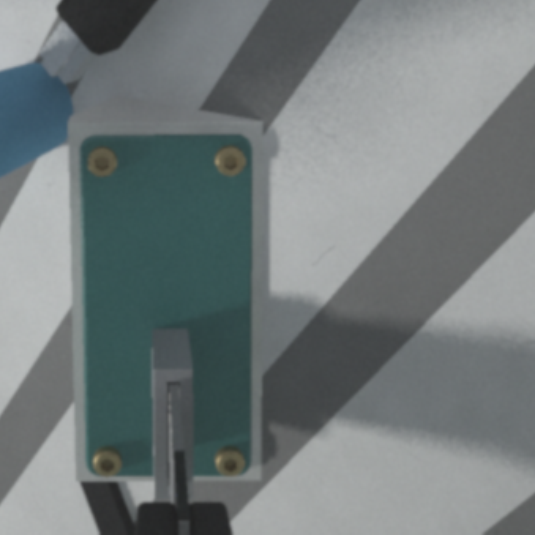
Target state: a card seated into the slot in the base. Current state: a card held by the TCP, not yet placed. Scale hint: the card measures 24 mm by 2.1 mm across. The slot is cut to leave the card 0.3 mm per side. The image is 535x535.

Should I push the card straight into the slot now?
Yes. It's lined up and straight, so push it straight in.
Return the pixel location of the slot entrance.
(173, 434)
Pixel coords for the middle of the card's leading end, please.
(173, 434)
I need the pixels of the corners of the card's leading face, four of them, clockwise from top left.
(168, 383), (178, 383), (178, 484), (169, 484)
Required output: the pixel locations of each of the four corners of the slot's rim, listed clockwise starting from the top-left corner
(166, 382), (179, 382), (180, 486), (167, 486)
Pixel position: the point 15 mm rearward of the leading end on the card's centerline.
(178, 495)
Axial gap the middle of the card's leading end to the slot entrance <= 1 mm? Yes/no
Yes
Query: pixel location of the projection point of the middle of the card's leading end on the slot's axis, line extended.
(173, 435)
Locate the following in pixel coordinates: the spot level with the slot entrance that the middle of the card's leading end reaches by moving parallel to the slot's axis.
(173, 433)
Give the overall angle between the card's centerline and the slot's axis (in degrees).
0
